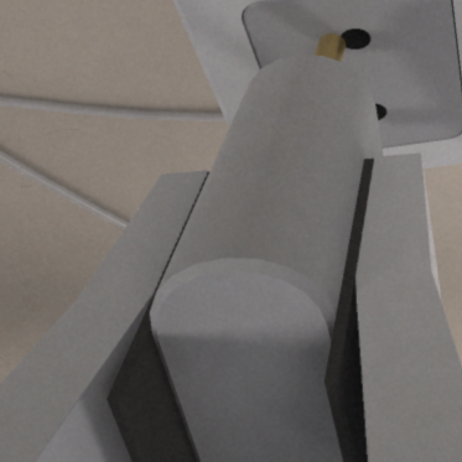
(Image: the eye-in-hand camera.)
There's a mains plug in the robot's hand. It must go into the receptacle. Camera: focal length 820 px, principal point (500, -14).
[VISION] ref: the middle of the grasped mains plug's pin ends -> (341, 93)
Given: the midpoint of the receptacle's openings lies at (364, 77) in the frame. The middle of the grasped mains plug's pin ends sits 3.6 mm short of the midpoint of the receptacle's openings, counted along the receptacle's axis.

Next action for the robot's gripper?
Swing the mains plug's back end 7° right and 17° away from the camera, pivoting on its leading end. Shift the mains plug 3.9 mm right. Then push it straight in.
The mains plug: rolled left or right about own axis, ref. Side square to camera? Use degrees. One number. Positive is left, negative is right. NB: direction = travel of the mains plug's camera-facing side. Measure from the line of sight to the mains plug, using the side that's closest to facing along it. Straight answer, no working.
20
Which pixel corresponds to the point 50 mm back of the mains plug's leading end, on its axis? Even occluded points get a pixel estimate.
(279, 341)
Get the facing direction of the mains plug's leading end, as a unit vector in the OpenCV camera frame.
[-0.04, -0.43, 0.90]
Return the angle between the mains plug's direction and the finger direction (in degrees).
0°
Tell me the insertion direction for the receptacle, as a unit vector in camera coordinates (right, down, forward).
[-0.14, -0.67, 0.73]
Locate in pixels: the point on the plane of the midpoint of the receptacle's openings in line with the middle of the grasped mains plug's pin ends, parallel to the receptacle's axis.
(341, 77)
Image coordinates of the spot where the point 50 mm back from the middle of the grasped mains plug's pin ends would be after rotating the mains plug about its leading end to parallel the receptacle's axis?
(339, 411)
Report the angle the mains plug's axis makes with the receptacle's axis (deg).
18°
